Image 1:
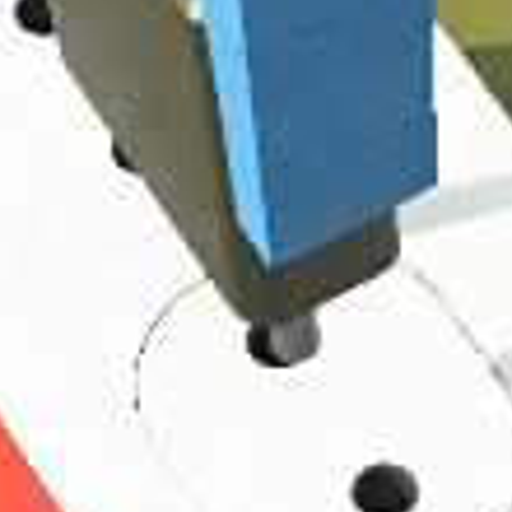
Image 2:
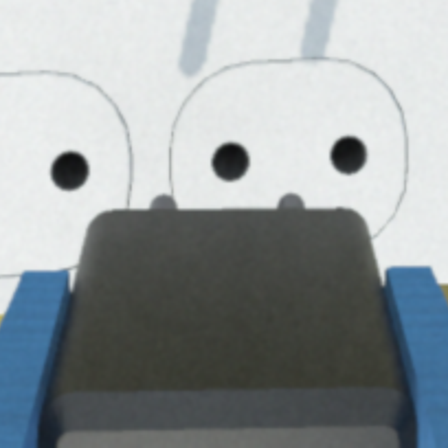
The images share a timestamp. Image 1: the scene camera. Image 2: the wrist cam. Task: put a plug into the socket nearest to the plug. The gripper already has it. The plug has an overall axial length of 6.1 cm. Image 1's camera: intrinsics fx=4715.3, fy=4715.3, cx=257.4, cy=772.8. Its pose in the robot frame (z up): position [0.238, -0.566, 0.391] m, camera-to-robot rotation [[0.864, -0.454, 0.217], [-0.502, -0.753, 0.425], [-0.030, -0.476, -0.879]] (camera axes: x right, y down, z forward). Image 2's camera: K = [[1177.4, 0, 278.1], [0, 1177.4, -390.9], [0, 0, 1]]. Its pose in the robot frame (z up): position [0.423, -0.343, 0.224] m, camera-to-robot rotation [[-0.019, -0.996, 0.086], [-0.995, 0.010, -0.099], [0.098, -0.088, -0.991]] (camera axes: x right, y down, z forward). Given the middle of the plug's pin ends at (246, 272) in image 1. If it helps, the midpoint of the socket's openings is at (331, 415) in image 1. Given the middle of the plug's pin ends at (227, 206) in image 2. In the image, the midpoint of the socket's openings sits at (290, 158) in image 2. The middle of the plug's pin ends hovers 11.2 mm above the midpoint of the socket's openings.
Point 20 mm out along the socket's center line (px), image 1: (327, 290)
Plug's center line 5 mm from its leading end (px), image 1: (241, 239)
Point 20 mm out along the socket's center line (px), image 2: (305, 210)
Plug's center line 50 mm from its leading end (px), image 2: (228, 419)
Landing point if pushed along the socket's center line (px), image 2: (223, 177)
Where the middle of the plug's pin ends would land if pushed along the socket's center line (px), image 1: (250, 342)
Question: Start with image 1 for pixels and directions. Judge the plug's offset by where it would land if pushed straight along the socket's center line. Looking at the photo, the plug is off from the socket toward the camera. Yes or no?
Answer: No
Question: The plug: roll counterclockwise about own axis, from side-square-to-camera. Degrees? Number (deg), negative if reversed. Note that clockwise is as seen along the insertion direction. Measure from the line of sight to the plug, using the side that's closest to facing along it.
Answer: 21
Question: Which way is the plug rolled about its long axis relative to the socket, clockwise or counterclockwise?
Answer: Clockwise
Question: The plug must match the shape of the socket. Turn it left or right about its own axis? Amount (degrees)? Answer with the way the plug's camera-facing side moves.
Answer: Right, 2 degrees
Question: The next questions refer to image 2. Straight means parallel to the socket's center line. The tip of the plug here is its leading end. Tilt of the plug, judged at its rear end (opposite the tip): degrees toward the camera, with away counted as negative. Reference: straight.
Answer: -2°
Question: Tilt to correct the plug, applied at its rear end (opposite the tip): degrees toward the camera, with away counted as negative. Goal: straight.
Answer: 2°
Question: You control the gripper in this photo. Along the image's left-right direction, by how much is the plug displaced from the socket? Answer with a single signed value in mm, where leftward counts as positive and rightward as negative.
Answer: +10.9 mm
